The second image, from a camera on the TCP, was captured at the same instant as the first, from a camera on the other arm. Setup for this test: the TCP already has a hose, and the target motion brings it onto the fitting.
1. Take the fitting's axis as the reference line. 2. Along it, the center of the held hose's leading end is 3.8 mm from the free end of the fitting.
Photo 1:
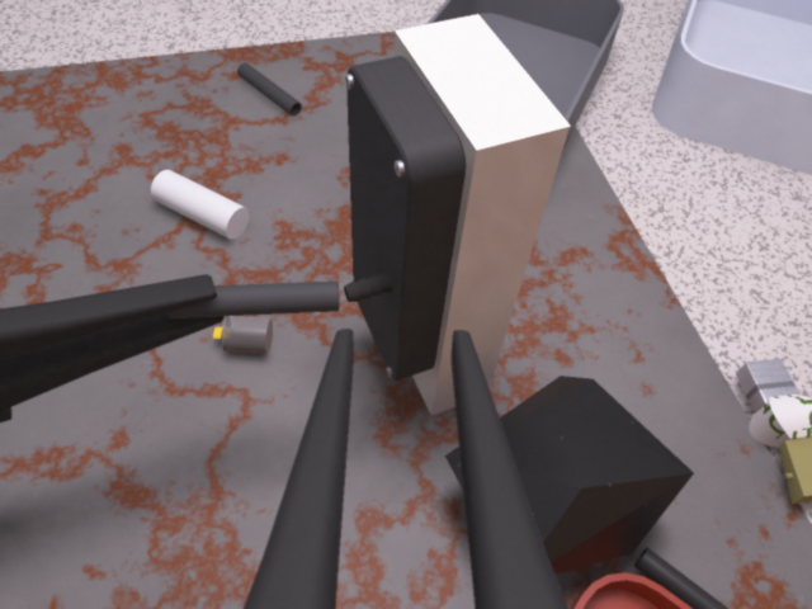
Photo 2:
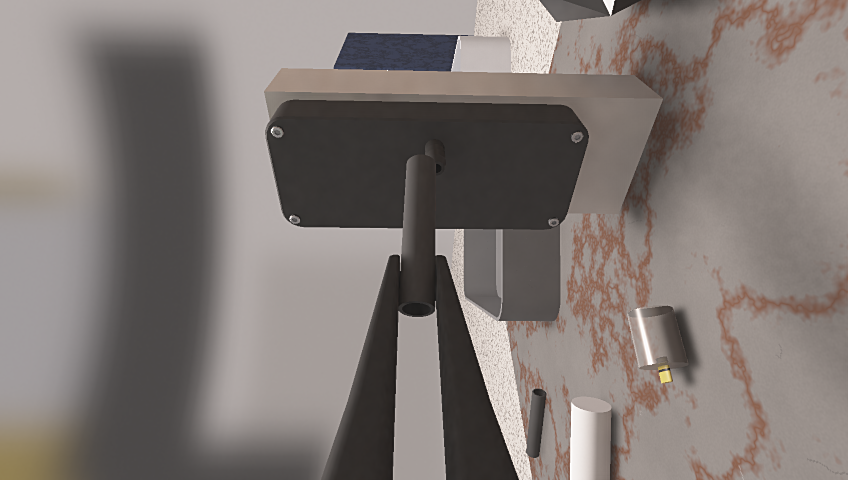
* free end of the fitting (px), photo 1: (346, 294)
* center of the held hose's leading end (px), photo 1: (338, 296)
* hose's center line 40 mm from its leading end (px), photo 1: (213, 301)
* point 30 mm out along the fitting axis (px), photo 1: (259, 320)
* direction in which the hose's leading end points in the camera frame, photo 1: [0.99, -0.04, 0.13]
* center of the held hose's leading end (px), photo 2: (421, 164)
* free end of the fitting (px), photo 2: (436, 168)
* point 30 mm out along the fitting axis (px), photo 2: (440, 219)
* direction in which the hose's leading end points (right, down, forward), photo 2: [0.02, -0.82, 0.58]
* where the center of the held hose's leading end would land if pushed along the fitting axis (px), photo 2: (421, 159)
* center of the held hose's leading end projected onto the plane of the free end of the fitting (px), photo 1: (349, 292)

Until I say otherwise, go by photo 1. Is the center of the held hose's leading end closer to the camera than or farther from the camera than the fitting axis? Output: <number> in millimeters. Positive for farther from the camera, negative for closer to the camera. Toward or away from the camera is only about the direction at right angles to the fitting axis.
-6.5

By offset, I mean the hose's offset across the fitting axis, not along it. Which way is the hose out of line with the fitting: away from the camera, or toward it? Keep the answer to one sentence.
It is out of line toward the camera.

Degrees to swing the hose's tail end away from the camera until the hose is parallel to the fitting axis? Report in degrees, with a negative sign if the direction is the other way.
-8.1

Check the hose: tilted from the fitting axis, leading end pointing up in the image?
no

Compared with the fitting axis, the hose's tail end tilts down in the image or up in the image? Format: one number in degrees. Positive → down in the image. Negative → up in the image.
-14.5

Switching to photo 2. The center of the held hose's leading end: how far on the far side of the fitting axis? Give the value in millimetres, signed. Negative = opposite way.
-4.1

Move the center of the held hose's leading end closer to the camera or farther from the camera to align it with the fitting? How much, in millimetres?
farther, 4.1 mm
